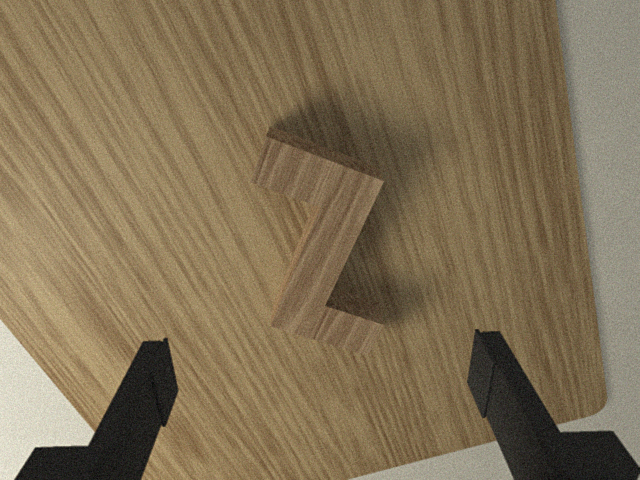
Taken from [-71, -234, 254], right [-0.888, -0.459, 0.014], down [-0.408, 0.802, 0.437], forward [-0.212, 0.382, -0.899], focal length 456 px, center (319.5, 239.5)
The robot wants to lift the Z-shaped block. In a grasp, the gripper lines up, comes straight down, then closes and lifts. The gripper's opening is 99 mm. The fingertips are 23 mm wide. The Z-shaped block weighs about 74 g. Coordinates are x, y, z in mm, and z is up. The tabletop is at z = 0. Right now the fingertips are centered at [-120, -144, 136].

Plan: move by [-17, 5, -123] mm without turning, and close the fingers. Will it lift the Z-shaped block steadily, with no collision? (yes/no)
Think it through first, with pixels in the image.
Open fingertips: [256, 237] and [425, 233]
Their height above the table: 13 mm
Way in: clear.
The fingers overlap it by 13 mm from their tips.
Width at the pads: 36 mm
Once gripped, the pads press on it head-on.
Weight: about 74 g
Center of mass: [322, 249], 9 mm horizontally from the middle of where it's gripped
The pads can hold that.
Answer: yes

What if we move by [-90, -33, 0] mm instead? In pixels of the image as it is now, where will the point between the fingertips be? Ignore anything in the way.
[595, 385]

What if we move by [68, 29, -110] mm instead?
[183, 217]

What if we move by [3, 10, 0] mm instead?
[300, 377]
